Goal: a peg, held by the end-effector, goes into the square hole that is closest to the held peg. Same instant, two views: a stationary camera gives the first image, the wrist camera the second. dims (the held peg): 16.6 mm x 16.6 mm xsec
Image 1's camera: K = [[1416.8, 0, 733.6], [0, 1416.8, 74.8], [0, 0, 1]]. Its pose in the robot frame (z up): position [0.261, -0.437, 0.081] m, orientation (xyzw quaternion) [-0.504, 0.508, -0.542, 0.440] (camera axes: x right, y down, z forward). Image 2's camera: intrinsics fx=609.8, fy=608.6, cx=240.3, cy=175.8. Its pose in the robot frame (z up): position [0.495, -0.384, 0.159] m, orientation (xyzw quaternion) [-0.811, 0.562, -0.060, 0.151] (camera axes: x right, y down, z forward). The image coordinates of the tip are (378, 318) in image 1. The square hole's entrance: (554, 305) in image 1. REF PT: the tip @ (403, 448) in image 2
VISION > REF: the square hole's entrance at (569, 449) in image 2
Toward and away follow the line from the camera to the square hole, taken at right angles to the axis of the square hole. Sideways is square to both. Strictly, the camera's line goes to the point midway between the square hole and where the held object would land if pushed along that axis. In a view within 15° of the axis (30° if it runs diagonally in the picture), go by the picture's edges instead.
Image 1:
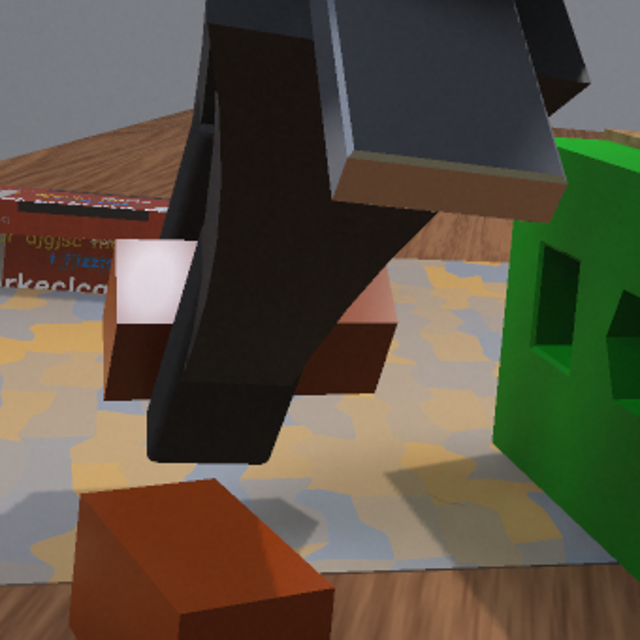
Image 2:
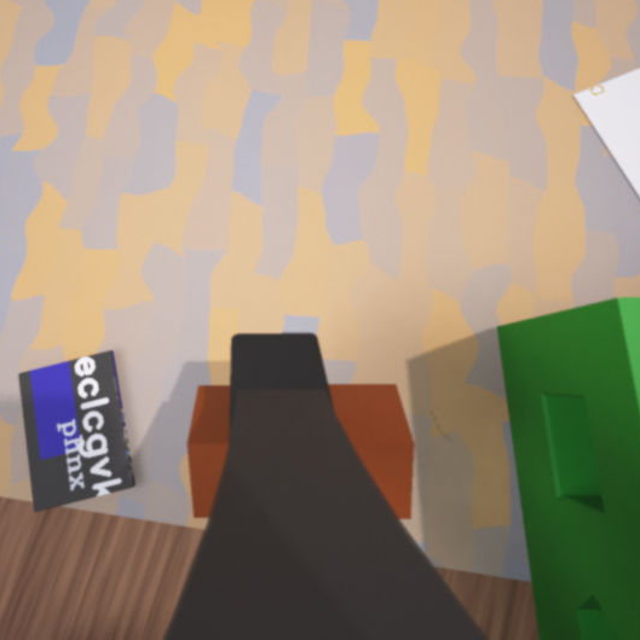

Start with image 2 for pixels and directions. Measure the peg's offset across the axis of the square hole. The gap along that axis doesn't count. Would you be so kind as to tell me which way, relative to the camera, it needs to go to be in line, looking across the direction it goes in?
Toward the camera
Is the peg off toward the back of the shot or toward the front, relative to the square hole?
Toward the back
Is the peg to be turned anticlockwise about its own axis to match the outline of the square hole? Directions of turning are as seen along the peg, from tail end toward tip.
yes
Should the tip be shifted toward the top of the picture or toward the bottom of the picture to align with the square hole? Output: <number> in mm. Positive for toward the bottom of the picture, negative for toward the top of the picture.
0.2
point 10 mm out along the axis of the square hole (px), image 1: (497, 305)
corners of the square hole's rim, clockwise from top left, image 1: (541, 244), (578, 263), (568, 371), (531, 345)
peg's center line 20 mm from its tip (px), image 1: (248, 319)
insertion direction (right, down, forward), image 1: [0.88, 0.08, 0.47]
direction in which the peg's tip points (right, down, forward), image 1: [0.88, 0.08, 0.47]
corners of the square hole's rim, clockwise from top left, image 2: (542, 395), (583, 399), (603, 514), (557, 494)
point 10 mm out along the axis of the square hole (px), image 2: (513, 449)
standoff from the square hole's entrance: 29.7 mm
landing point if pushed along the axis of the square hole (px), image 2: (565, 448)
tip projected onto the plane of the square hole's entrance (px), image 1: (553, 317)
